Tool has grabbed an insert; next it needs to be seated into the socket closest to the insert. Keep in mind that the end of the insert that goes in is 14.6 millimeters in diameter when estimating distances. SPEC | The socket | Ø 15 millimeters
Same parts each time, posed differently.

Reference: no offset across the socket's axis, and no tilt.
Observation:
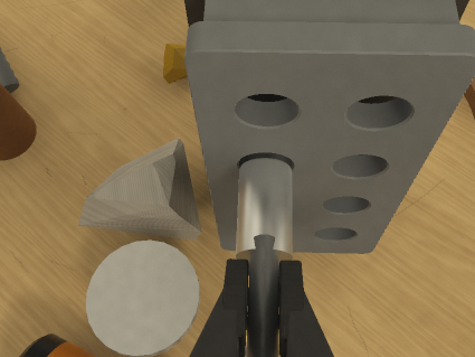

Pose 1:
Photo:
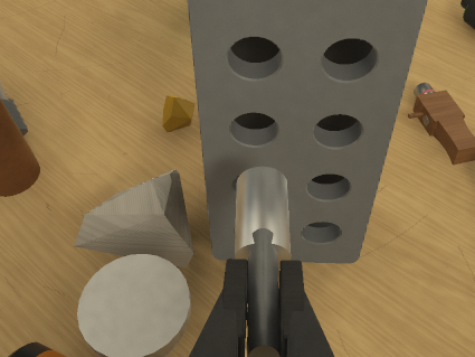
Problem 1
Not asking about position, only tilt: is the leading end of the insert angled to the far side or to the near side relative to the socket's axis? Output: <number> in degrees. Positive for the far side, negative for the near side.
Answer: 0.0

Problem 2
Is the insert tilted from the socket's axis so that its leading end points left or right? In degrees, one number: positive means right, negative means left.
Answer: -1.5
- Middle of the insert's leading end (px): [261, 181]
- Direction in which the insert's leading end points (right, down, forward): [0.00, -0.72, 0.69]
